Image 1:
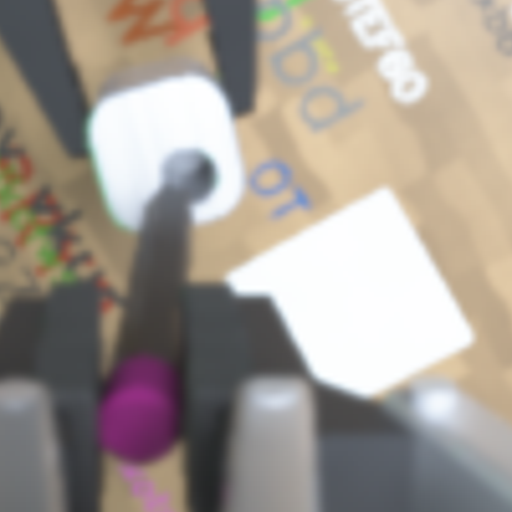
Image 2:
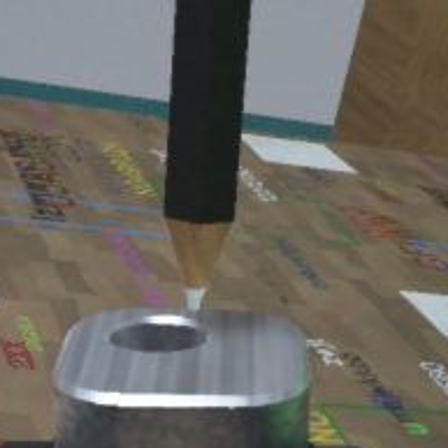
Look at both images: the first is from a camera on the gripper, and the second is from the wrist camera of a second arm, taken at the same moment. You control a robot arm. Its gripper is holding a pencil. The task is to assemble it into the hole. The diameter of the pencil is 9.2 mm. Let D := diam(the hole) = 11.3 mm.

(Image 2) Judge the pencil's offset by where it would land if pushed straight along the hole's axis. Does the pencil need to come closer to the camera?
Yes.
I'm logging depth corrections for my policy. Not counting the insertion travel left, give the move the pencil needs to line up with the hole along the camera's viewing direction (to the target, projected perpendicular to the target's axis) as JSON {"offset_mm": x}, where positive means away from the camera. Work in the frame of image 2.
{"offset_mm": -1.4}
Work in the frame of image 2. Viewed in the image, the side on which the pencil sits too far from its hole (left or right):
Right
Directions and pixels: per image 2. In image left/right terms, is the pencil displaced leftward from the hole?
No
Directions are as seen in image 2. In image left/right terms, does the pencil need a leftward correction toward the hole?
Yes
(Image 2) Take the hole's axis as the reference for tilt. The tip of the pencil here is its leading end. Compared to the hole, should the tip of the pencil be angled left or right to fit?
Right.
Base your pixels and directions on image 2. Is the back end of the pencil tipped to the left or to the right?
right
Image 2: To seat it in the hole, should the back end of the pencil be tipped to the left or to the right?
left
